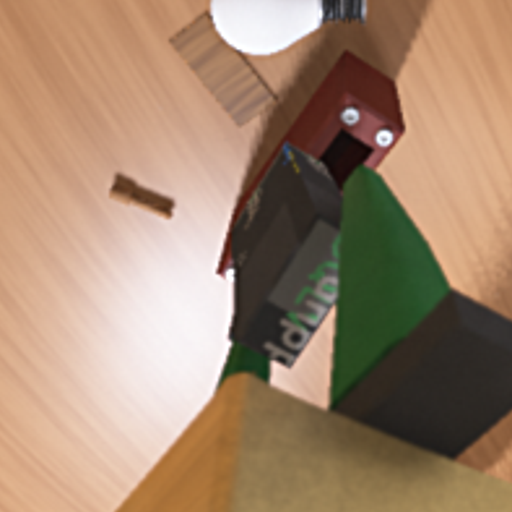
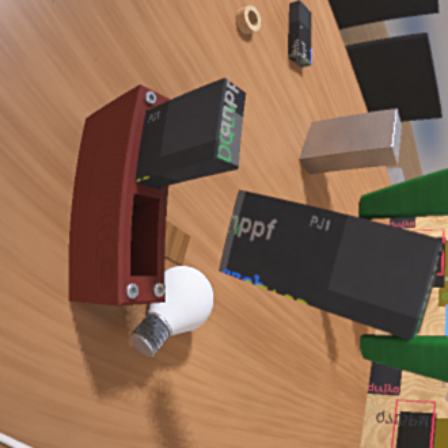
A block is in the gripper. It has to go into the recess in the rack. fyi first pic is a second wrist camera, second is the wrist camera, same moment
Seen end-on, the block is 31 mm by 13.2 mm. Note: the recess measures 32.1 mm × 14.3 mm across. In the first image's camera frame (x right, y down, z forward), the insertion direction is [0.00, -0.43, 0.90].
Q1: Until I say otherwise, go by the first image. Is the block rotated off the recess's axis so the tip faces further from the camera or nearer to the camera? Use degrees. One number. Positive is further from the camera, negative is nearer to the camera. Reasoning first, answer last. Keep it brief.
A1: Tip at x=276, y=195
50 mm back along its center line: x=291, y=251
If it were straight, that would be at x=258, y=299
The difference has a component of 44.9 px nearer to the camera
At about 3.47 px/mm, that's 44.9 / 3.47 = 12.9 mm
Its rear end leans asin(12.9 / 50) = 15° that way, so its tip points further from the camera
=> 15
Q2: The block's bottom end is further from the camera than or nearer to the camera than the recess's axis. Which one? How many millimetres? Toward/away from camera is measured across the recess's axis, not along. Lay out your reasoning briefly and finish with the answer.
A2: The first image: tip at x=276, y=195, recess at x=332, y=173
The second image: tip at x=237, y=231, recess at x=144, y=235
Let g be the gap along the axis, d the offset away from the first image's camera, and s the offset to the right in the first image
s ≈ -17.2 mm
In the first image it looks 7.3 mm out along the axis: 0.46 g + 0.89 d + 0.07 s = 7.3
In the second image it looks 35.8 mm out along the axis: 0.6 g - 0.23 d - 0.77 s = 35.8
Solving: g = 34.4 mm, d = -8.2 mm
=> 8.2 mm nearer
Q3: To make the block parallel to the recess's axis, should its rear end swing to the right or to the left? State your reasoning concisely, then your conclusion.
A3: Tip at x=276, y=195
50 mm back along its center line: x=291, y=251
If it were straight, that would be at x=258, y=299
The difference has a component of 28.7 px to the right
At about 4.3 px/mm, that's 28.7 / 4.3 = 6.7 mm
Its rear end leans asin(6.7 / 50) = 8° that way, so its tip points to the left
=> Left
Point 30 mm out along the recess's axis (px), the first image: x=331, y=217
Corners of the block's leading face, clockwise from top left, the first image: x=286, y=145, x=318, y=164, x=267, y=245, x=235, y=226
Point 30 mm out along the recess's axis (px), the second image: x=194, y=229
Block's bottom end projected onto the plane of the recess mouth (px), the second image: x=178, y=237
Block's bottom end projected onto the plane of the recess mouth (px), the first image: x=285, y=146
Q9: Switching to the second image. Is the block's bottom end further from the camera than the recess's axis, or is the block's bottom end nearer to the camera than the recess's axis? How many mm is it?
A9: 18.8 mm further
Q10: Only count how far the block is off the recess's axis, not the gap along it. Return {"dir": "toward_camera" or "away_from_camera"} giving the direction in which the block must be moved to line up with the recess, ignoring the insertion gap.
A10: {"dir": "toward_camera"}
